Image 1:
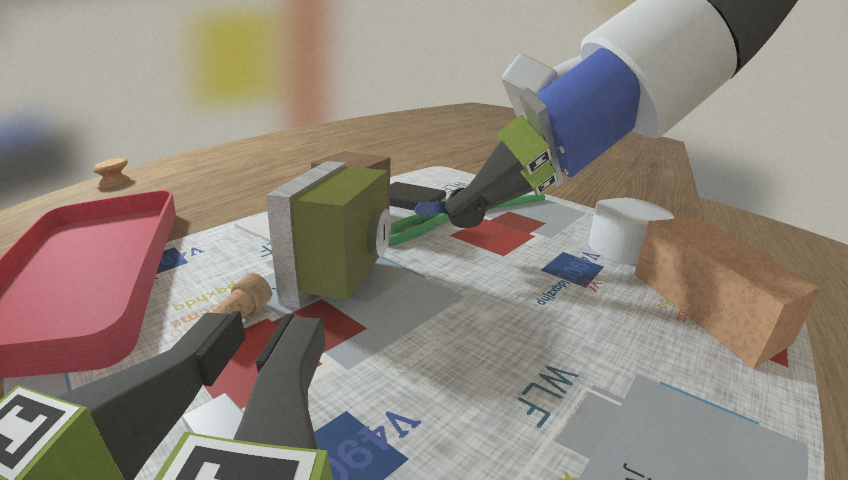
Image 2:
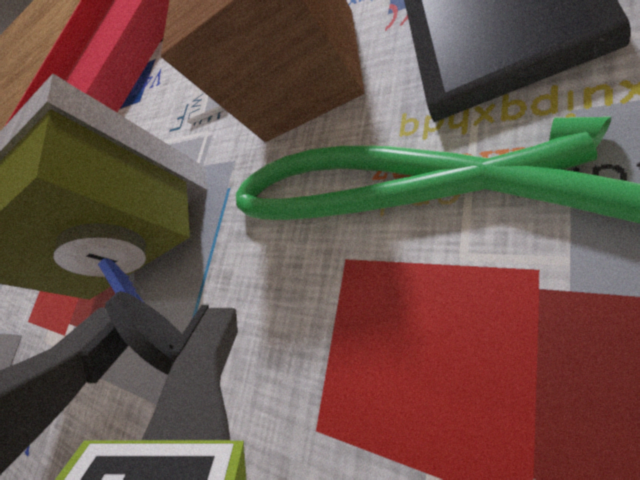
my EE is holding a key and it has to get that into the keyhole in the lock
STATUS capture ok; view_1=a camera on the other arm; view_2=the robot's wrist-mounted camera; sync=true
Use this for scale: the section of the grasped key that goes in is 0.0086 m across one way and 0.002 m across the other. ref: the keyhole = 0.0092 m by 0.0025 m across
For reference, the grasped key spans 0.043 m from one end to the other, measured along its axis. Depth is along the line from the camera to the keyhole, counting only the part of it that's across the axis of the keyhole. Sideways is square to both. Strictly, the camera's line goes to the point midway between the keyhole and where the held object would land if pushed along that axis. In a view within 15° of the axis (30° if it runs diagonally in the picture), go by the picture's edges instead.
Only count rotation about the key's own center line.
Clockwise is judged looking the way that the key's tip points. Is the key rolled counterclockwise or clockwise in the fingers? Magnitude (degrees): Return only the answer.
Counterclockwise, 24 deg

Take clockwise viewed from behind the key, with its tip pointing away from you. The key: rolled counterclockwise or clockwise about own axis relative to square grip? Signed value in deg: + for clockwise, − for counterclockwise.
-24

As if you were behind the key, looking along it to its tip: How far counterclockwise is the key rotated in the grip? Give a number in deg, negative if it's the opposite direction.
24

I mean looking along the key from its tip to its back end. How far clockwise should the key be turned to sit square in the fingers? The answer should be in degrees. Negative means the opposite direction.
-24
